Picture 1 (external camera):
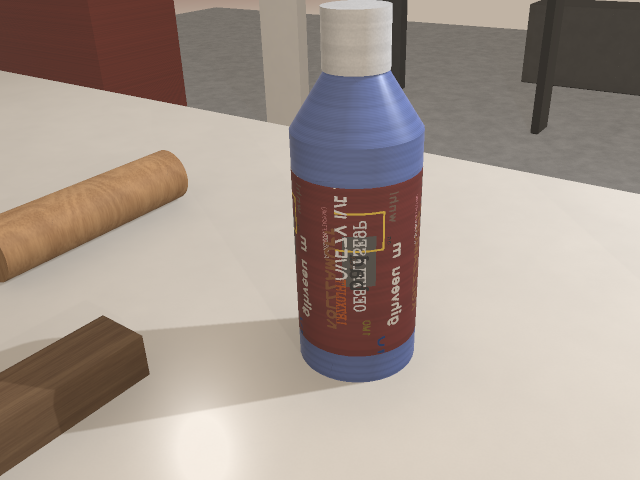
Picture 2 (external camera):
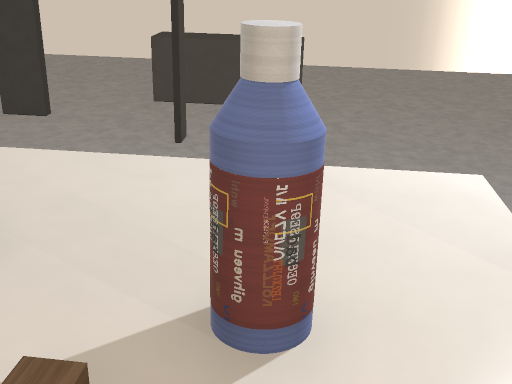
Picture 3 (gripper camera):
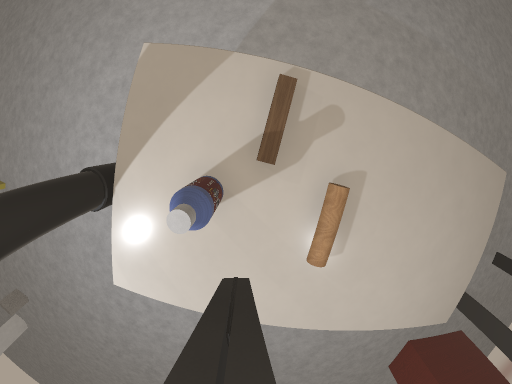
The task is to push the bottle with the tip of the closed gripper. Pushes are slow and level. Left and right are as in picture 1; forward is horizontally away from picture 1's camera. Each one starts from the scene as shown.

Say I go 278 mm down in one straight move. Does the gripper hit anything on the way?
Yes

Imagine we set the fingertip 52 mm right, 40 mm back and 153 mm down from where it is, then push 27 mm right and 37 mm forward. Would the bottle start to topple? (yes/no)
yes

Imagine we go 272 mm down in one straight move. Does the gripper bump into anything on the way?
Yes

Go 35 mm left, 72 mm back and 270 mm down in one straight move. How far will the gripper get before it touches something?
All the way

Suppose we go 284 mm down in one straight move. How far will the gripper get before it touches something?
About 245 mm
